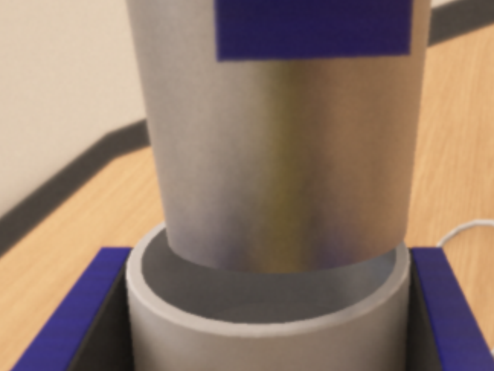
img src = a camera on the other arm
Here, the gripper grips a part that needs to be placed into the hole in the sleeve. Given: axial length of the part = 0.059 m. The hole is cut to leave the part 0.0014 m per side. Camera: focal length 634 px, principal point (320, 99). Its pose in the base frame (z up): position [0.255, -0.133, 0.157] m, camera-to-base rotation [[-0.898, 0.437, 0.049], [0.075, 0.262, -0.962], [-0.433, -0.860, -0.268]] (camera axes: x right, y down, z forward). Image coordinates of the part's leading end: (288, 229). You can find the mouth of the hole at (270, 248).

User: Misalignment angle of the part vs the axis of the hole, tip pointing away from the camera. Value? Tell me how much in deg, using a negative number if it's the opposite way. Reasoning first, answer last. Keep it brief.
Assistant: Tip at (288, 229)
20 mm back along its center line: (284, 109)
If it were straight, that would be at (287, 114)
The difference has a component of 5.7 px farther from the camera
At about 1.75 px/mm, that's 5.7 / 1.75 = 3.3 mm
Its tail end leans asin(3.3 / 20) = 9° that way, so its tip points closer to the camera
=> -9
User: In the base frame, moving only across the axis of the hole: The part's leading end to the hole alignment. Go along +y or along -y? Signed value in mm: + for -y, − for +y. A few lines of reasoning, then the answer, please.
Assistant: Move right ≈ -3.1 mm, along [-0.90, 0.00, -0.43]
Move farther from the camera ≈ -0.3 mm, along [0.00, -1.00, 0.00]
y: -3.1 × 0.0 + -0.3 × -1.0 = 0.3 mm
=> -0.3
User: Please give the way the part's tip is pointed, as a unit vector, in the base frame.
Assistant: [0.42, 0.16, -0.90]
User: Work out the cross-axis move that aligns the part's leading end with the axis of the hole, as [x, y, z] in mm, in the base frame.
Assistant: [2.8, 0.2, 1.4]
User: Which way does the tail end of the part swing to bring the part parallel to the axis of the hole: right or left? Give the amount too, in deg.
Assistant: Right, 1°
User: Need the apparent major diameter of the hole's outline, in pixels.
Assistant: 255 px
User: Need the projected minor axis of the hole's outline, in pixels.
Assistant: 127 px
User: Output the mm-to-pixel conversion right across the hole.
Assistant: 6.0
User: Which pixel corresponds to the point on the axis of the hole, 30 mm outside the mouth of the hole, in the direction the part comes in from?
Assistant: (266, 73)
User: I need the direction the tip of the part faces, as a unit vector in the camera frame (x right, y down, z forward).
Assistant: [0.03, 0.99, 0.10]
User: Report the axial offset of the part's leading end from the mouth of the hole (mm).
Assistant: 3.3 mm
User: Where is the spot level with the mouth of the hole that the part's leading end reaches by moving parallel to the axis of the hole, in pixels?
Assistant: (288, 247)
